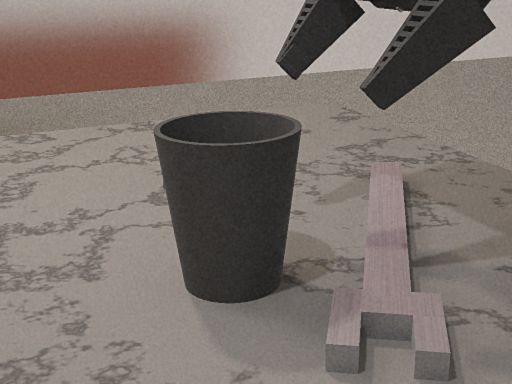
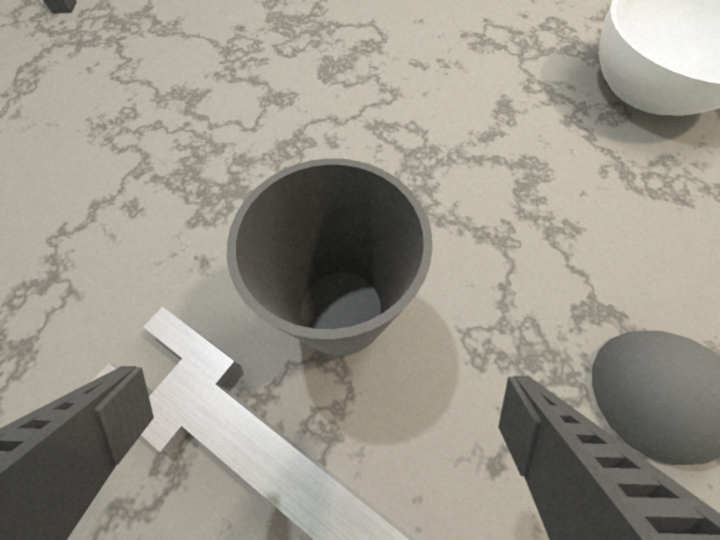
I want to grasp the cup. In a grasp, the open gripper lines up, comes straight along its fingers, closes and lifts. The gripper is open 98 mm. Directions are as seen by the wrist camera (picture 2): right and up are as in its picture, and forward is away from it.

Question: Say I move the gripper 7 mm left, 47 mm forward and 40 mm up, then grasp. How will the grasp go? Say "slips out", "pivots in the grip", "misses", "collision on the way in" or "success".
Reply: success
